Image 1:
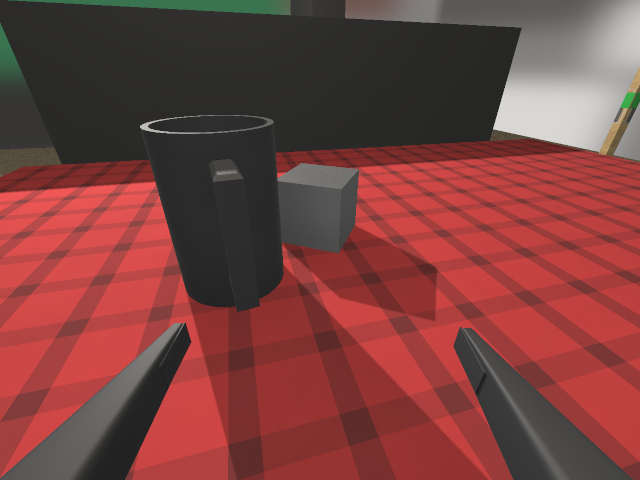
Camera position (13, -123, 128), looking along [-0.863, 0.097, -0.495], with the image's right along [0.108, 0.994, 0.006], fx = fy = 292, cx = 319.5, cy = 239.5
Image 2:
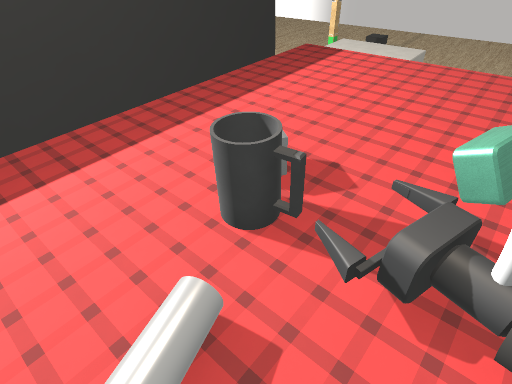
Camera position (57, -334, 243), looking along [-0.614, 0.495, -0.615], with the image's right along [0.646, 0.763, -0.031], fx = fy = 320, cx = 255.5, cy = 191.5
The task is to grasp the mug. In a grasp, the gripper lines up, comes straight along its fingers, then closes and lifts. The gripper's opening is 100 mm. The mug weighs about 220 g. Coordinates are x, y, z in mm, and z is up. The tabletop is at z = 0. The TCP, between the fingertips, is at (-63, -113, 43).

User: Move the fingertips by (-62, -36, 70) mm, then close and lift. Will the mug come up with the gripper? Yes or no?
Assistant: No

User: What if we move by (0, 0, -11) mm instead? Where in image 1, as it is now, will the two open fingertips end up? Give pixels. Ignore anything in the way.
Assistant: (194, 352) and (449, 356)

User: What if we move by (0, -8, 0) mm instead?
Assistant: (165, 333) and (435, 338)

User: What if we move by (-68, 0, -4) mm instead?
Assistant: (222, 248) and (394, 250)

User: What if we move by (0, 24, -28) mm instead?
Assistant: (259, 373) and (493, 378)

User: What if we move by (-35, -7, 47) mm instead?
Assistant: (169, 181) and (421, 184)

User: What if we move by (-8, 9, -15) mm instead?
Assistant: (223, 341) and (458, 345)
